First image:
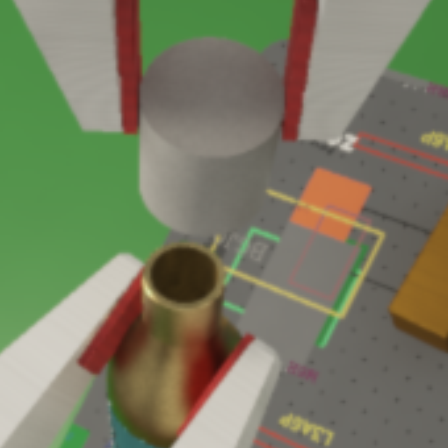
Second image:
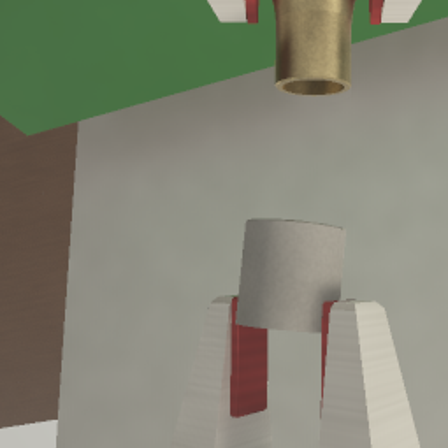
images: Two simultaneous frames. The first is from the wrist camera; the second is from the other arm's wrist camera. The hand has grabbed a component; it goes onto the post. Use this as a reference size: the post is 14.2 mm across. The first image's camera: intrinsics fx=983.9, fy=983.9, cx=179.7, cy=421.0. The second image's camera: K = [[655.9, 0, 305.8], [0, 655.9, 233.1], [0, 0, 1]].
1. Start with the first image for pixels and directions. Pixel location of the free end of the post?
(184, 274)
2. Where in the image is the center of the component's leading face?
(203, 182)
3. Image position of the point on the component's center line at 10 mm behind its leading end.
(208, 139)
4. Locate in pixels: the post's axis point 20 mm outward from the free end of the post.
(187, 197)
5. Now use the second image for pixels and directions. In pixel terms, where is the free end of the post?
(313, 87)
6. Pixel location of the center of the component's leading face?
(296, 225)
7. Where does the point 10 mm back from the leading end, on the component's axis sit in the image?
(291, 279)
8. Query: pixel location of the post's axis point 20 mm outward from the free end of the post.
(312, 194)
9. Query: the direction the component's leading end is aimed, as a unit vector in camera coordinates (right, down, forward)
[0.09, -0.99, 0.09]
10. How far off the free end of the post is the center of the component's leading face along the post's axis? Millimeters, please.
26 mm
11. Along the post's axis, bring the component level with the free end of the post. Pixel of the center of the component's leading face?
(297, 87)
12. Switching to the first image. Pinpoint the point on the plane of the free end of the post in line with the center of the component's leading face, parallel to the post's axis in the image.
(197, 284)
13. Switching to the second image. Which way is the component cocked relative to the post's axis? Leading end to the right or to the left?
Right
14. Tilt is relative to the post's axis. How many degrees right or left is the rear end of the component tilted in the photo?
5° left.
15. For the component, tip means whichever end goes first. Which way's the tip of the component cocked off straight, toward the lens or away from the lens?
Away
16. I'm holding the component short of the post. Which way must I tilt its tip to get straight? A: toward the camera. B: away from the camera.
A
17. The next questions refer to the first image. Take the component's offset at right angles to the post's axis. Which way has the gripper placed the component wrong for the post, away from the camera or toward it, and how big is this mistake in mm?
Toward the camera, 2 mm.
